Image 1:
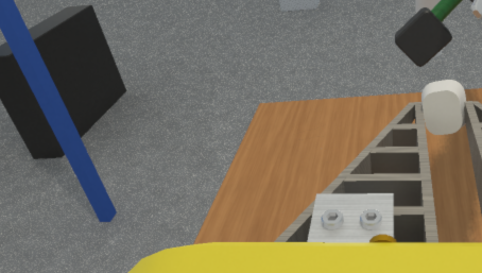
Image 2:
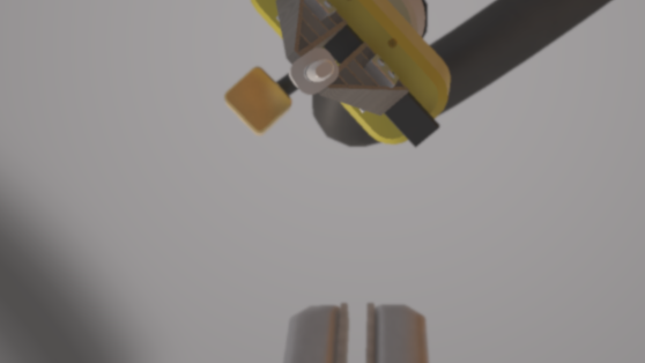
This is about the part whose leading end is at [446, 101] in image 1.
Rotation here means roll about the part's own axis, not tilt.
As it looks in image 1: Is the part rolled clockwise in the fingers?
No
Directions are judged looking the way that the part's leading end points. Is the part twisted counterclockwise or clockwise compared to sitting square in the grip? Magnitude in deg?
Counterclockwise, 8.1°
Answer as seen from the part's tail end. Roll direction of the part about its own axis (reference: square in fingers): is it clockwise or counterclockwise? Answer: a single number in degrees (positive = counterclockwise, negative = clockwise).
8.1
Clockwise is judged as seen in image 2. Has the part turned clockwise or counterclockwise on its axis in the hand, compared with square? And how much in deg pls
Clockwise, 8.1°
